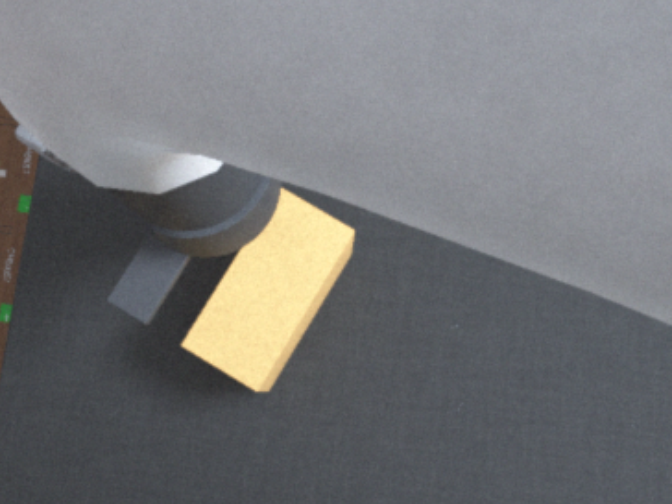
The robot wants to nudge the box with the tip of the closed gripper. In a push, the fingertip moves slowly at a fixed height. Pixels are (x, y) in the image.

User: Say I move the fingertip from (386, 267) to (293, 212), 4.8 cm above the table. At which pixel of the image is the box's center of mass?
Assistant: (273, 295)

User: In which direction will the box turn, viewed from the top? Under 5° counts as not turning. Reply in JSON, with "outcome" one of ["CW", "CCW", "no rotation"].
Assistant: {"outcome": "CCW"}
